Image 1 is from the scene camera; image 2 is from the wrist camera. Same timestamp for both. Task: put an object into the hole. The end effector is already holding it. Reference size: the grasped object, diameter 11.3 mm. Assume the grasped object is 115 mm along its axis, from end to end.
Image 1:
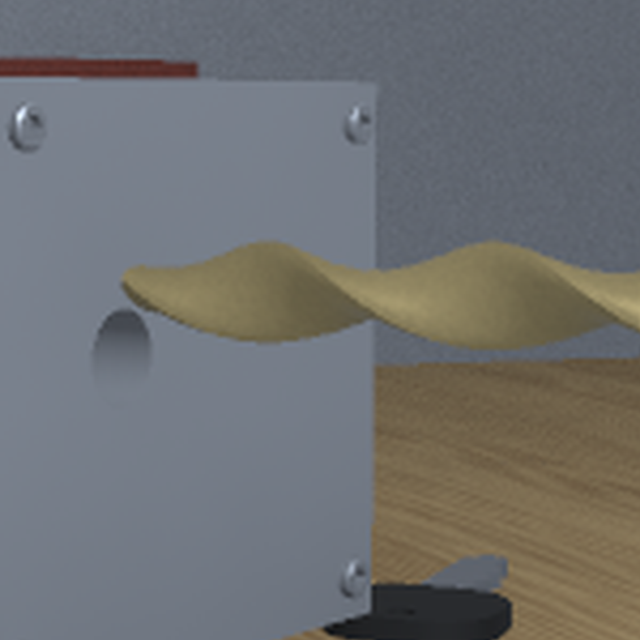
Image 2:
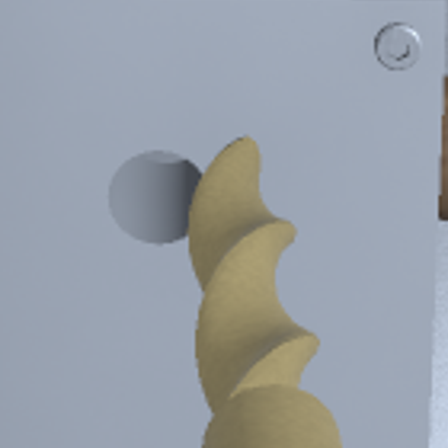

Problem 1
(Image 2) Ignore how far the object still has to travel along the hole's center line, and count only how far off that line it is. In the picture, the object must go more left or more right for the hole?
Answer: More left
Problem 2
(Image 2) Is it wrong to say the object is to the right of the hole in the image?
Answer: No
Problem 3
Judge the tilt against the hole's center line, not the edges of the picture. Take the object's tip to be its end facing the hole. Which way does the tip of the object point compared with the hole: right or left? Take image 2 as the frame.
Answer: Left
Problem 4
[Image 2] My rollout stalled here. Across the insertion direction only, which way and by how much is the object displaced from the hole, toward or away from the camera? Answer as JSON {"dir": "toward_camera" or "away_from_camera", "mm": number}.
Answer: {"dir": "toward_camera", "mm": 4.9}
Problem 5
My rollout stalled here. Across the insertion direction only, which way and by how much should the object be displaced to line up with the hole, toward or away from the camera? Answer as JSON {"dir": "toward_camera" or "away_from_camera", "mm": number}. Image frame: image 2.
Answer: {"dir": "away_from_camera", "mm": 4.9}
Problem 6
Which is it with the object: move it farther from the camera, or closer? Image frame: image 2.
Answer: Move it farther from the camera, 4.9 mm.
